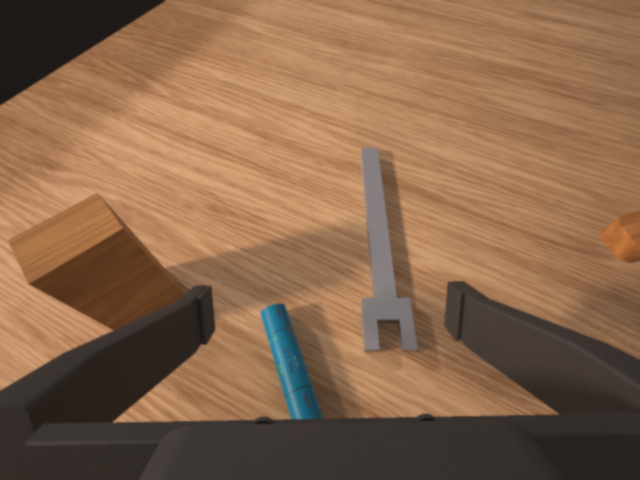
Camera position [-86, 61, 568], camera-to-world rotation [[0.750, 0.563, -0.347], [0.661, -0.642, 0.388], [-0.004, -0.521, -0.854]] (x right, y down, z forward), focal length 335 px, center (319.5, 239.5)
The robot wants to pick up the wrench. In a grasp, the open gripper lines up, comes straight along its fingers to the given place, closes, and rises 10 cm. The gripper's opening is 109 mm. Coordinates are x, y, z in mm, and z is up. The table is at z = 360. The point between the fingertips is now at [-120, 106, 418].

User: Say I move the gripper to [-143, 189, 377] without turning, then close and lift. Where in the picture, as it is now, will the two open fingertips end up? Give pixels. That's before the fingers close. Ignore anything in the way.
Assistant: [302, 221] and [458, 218]

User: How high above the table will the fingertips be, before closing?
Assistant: 17 mm

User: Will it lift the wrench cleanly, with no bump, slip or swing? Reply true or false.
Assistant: false
